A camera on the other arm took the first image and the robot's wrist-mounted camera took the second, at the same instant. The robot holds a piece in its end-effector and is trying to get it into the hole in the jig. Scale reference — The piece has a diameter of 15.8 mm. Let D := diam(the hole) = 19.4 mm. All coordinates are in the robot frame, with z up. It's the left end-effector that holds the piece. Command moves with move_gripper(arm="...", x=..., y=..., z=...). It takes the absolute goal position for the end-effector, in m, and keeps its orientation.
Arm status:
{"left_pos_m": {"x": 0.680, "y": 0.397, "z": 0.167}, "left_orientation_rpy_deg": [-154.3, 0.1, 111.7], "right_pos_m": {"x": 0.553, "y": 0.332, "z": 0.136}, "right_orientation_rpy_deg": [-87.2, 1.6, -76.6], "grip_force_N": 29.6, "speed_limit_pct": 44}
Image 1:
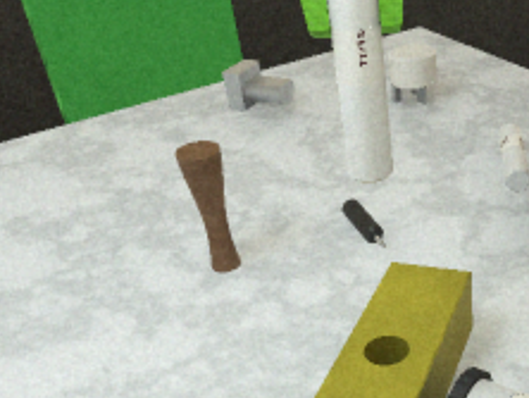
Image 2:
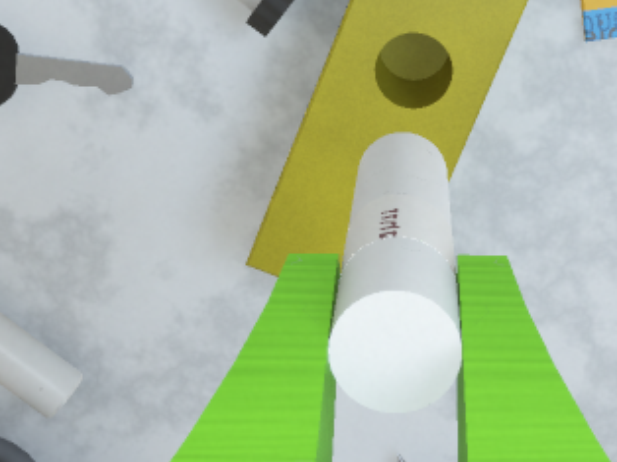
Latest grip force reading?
29.6 N
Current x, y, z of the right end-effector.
{"x": 0.553, "y": 0.332, "z": 0.136}
